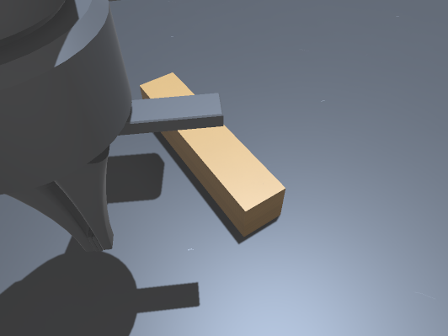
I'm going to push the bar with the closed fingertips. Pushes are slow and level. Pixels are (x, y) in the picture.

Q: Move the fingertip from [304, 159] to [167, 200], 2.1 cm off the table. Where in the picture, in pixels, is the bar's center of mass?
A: [204, 144]

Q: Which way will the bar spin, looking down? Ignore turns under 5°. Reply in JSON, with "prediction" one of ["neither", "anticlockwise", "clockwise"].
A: {"prediction": "clockwise"}
